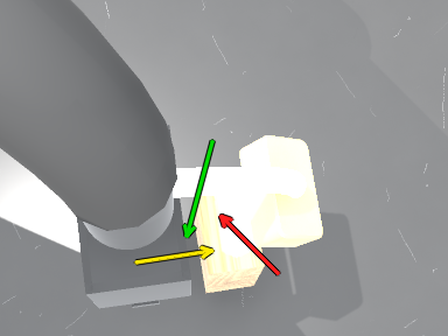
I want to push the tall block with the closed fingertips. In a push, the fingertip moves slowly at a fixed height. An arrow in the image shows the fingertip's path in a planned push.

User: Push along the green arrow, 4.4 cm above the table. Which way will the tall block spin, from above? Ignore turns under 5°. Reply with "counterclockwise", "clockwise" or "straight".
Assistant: counterclockwise
